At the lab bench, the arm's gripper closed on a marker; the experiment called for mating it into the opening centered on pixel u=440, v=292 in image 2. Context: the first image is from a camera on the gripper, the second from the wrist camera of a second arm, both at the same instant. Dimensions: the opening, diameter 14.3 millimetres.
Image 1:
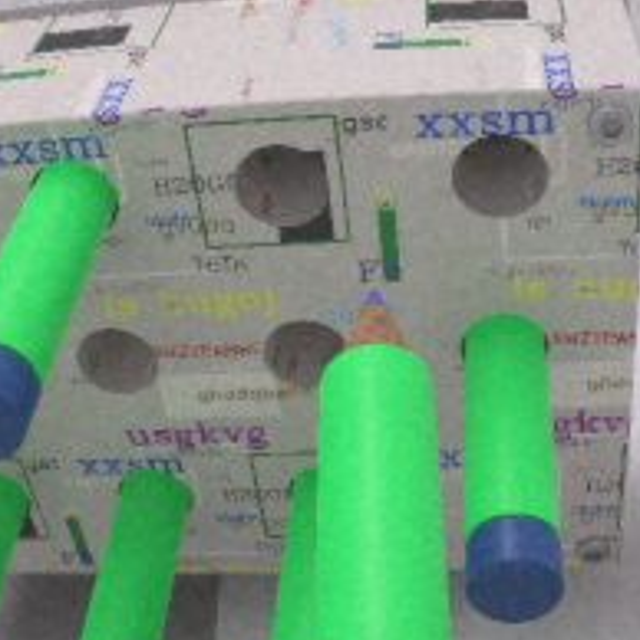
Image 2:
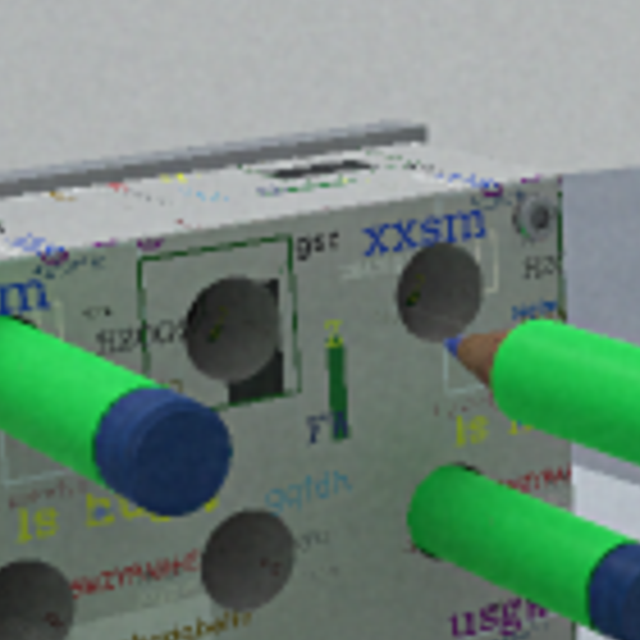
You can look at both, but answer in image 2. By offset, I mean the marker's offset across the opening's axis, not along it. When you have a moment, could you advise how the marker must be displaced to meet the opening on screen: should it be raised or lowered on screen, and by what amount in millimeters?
Raised, 6 mm
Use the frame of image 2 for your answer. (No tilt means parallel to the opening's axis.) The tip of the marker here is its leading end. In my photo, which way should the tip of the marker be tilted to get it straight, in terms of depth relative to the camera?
Away from the camera
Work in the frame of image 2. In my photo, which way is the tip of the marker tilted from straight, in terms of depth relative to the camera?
Toward the camera
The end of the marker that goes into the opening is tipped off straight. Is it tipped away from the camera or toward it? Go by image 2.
toward
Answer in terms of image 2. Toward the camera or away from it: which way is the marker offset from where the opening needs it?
Toward
